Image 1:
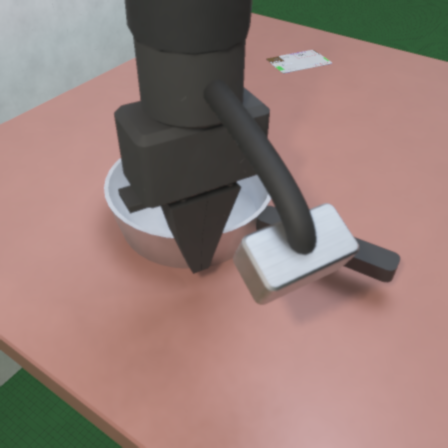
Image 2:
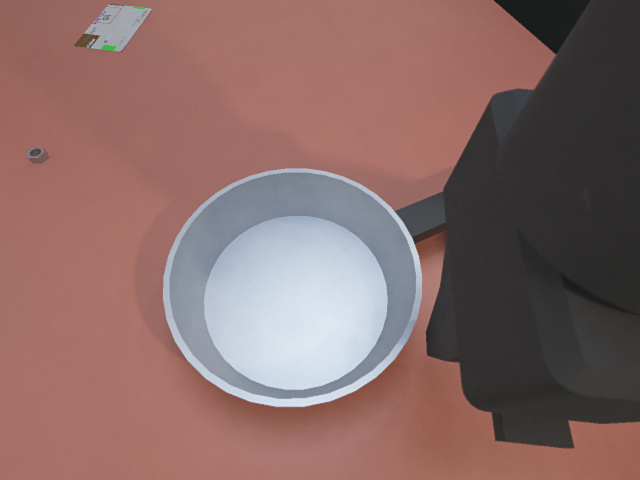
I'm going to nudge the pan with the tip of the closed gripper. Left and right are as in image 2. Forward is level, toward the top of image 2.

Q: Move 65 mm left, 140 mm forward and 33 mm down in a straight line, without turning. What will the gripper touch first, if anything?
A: The pan
